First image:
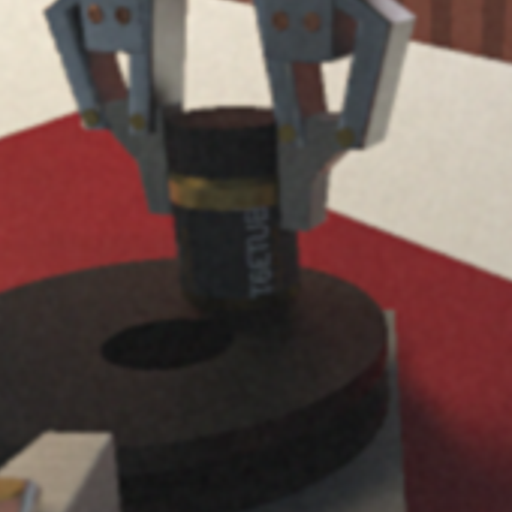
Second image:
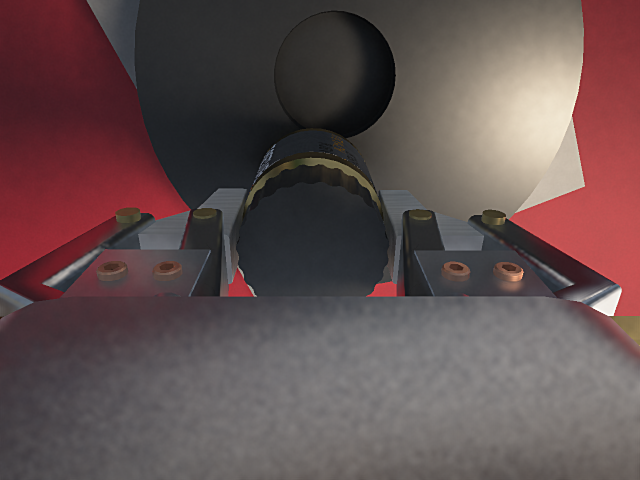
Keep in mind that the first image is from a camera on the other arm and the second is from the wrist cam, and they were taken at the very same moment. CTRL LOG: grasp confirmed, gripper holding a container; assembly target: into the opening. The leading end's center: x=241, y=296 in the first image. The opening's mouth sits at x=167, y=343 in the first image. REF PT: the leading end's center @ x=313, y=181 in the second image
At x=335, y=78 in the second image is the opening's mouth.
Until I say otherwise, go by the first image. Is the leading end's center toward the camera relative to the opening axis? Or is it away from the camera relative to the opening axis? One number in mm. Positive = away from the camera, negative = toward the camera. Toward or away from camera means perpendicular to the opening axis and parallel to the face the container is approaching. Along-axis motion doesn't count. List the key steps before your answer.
Leading end at x=241, y=296, opening at x=167, y=343
Gap along the axis ≈ 2.8 mm
Pushed straight in, it lands at x=242, y=306
Its miss has a component of 29.0 px away from the camera
Scale that way ≈ 1.38 px/mm
Offset = 29.0 / 1.38 = 21.0 mm
So: 21.0
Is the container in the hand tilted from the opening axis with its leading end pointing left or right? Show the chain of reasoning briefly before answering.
Leading end at x=241, y=296
30 mm back along its center line: x=233, y=185
If it were straight, that would be at x=230, y=186
The difference has a component of 3.1 px right
At about 3.83 px/mm, that's 3.1 / 3.83 = 0.8 mm
Its back end leans asin(0.8 / 30) = 2° that way, so its leading end points left
So: left
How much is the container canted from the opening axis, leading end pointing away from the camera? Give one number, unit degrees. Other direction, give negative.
-1
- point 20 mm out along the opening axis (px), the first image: x=155, y=267
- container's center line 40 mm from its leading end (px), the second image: x=313, y=239
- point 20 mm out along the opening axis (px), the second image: x=339, y=85
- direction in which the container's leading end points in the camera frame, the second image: [-0.03, -0.42, 0.91]
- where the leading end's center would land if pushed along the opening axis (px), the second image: x=313, y=179
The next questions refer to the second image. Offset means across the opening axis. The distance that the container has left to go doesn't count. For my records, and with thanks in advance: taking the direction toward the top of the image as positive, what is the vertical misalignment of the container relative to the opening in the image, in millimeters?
-29.2 mm
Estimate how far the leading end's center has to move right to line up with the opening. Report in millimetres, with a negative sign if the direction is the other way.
6.5
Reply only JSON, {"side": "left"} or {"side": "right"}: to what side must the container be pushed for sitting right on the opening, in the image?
{"side": "right"}
